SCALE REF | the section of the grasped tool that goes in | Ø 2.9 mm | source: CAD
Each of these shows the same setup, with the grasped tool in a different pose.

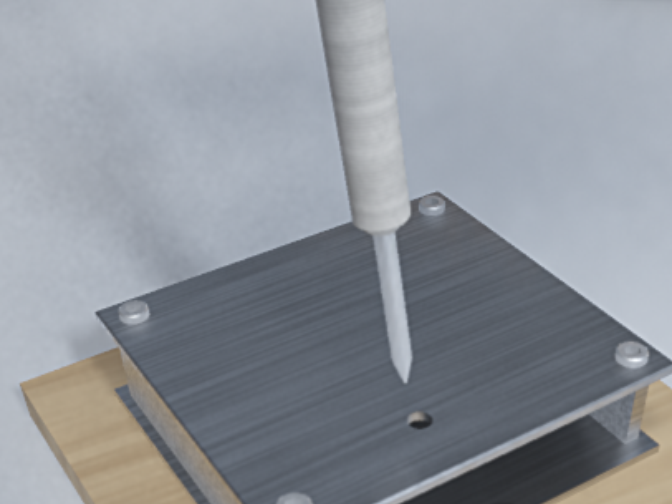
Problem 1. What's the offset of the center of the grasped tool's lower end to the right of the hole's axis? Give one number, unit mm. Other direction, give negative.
-2.3
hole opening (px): (419, 420)
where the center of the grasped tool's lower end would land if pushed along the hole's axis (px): (405, 426)
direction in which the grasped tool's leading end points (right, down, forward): [0.14, 0.72, 0.68]

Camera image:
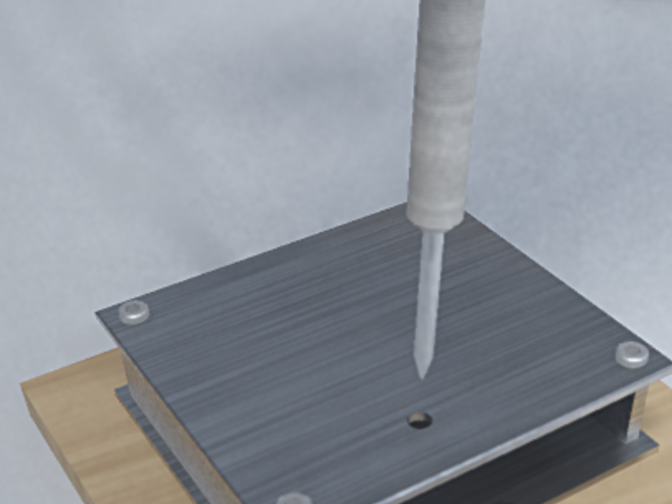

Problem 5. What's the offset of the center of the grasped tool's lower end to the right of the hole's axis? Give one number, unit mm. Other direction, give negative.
+0.2
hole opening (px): (419, 420)
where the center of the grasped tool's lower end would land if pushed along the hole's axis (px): (421, 408)
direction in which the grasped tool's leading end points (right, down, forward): [-0.03, 0.73, 0.68]

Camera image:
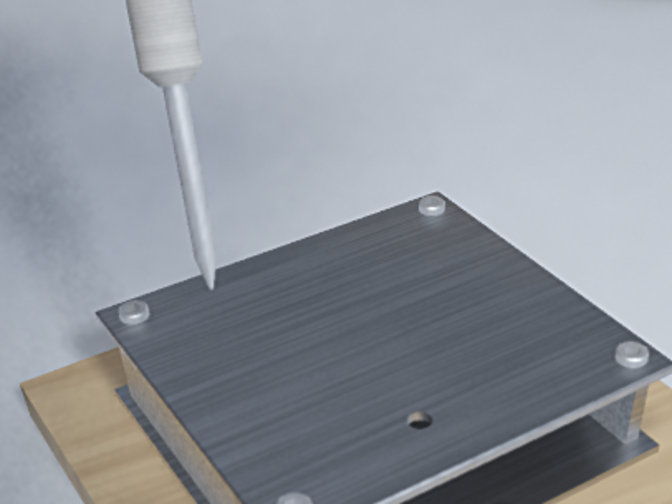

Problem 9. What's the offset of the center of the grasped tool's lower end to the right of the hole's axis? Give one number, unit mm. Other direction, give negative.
-29.1
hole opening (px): (419, 420)
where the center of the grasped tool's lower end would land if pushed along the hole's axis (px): (235, 445)
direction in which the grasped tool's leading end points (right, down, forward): [0.12, 0.90, 0.42]

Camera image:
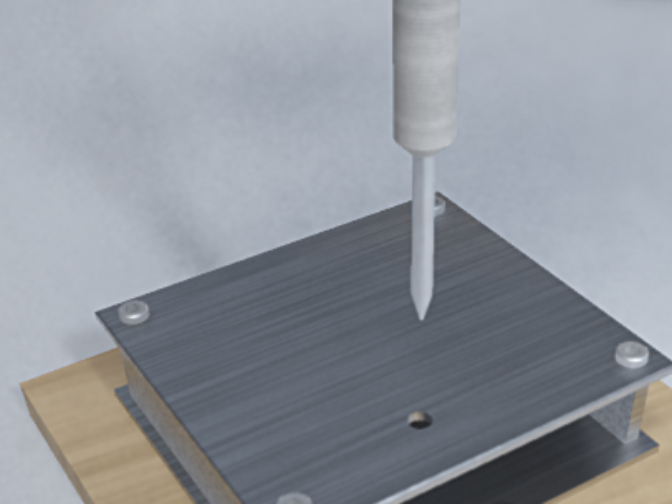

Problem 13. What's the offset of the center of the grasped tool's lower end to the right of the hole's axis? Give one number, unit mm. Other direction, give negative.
0.0
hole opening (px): (419, 420)
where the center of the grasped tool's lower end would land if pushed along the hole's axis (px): (419, 420)
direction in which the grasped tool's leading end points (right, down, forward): [0.03, 0.71, 0.71]

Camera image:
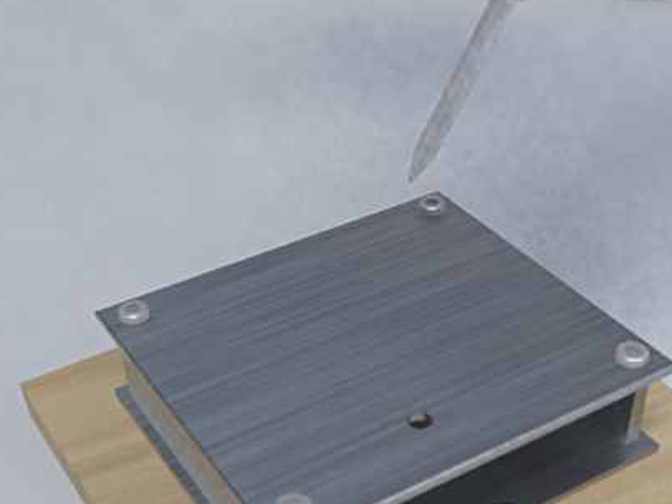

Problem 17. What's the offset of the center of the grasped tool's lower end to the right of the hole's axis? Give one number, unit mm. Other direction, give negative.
-1.9
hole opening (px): (419, 420)
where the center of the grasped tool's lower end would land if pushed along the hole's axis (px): (407, 408)
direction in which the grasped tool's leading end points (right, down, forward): [-0.42, 0.71, 0.56]

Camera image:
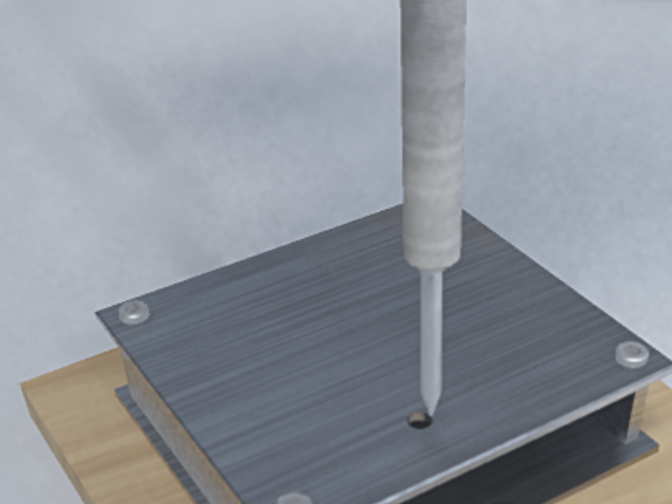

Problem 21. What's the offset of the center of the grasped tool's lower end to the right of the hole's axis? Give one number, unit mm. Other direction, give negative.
+1.7
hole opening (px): (419, 420)
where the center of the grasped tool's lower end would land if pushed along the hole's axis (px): (430, 423)
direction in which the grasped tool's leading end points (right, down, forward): [0.04, 0.75, 0.66]

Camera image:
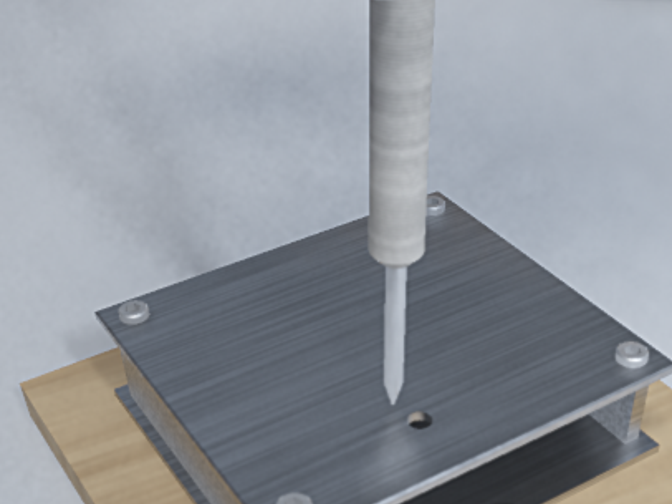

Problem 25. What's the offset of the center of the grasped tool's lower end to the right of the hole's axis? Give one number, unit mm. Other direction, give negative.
-4.3
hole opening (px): (419, 420)
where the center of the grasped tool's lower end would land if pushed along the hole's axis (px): (392, 407)
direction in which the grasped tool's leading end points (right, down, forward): [0.00, 0.72, 0.69]

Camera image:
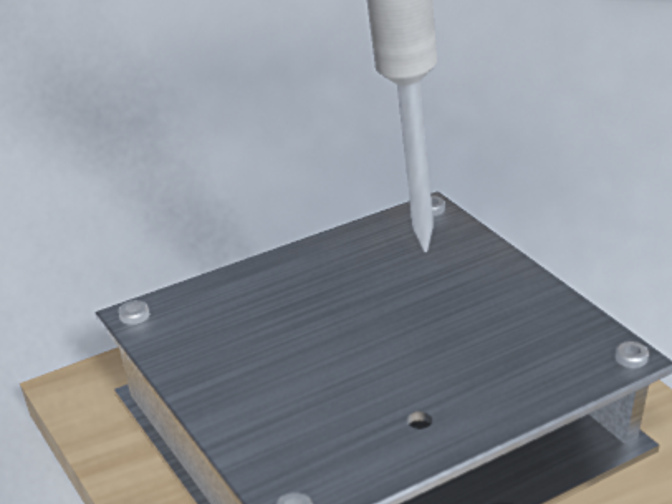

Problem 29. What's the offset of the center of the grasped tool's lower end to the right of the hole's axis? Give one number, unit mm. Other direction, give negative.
+0.4
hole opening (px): (419, 420)
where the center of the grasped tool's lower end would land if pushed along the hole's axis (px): (423, 391)
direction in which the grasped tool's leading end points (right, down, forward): [0.13, 0.68, 0.72]
